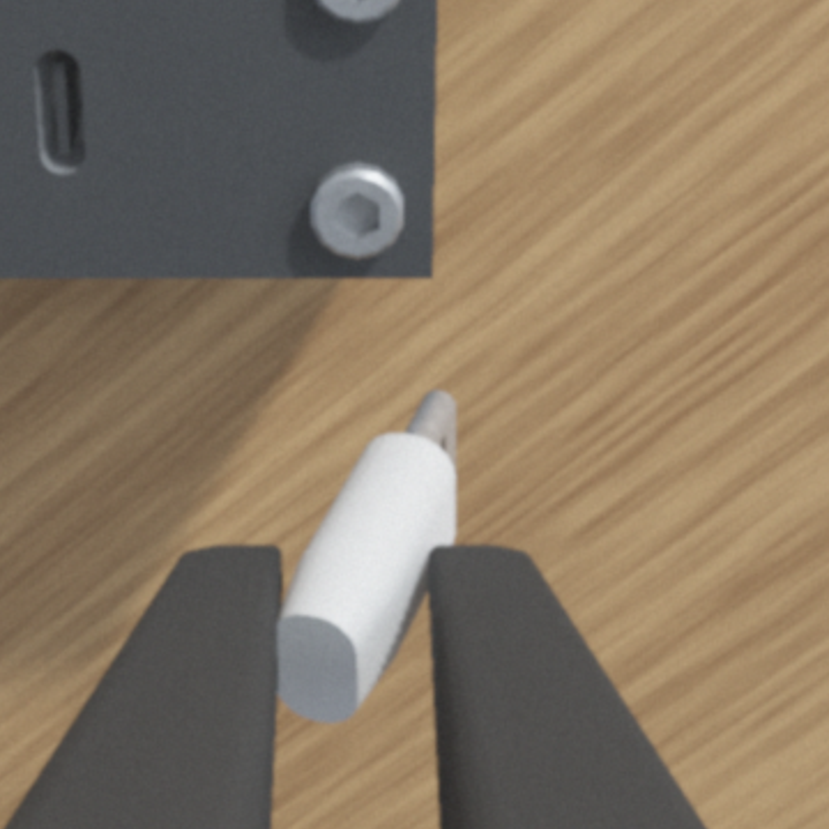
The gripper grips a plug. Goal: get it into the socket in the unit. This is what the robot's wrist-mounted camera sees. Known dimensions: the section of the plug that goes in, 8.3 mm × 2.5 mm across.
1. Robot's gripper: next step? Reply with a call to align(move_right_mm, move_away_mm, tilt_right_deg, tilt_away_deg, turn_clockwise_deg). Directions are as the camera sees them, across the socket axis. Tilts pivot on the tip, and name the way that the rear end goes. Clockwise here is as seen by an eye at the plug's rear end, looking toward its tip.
align(-29.2, -17.9, 17, -12, 0)

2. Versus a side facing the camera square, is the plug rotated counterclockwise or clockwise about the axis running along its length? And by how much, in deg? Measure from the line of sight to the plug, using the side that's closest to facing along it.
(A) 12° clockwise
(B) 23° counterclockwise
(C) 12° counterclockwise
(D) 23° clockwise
B
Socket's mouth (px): (60,112)
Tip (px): (440,437)
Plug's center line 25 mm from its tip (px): (323,653)
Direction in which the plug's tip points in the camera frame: [0.32, -0.56, 0.77]
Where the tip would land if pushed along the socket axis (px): (436,391)
